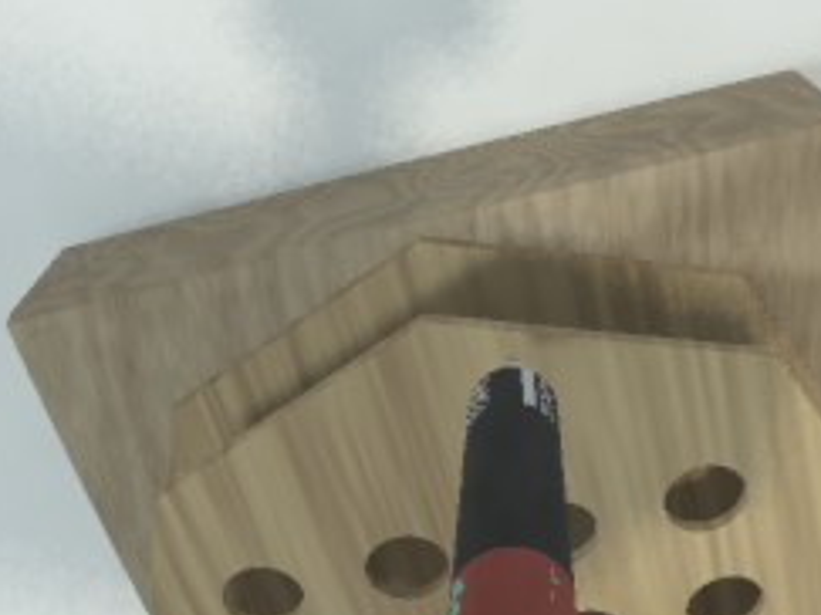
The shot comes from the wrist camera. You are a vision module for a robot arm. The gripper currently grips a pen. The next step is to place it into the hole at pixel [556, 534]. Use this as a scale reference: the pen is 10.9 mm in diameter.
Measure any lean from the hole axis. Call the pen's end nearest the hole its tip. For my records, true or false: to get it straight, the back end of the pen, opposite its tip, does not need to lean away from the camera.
False

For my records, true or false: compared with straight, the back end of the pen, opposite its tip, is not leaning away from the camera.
True

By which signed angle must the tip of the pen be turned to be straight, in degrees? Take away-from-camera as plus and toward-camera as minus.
-17.1°

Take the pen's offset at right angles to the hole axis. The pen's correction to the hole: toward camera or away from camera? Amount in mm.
Away from camera, 36.8 mm.

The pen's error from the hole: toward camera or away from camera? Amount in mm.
Toward camera, 36.8 mm.

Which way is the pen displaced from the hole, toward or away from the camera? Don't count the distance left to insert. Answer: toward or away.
toward

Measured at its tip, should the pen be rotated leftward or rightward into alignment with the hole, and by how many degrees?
Leftward, 2.3°

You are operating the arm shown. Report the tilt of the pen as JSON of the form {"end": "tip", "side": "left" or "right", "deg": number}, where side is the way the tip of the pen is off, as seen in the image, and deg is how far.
{"end": "tip", "side": "right", "deg": 2.3}

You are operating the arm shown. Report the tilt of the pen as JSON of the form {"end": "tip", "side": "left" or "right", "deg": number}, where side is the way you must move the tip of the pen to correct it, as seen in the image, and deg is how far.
{"end": "tip", "side": "left", "deg": 2.3}

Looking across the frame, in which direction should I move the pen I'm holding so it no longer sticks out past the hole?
To the right.

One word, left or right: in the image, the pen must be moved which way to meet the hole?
right

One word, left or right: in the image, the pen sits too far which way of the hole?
left
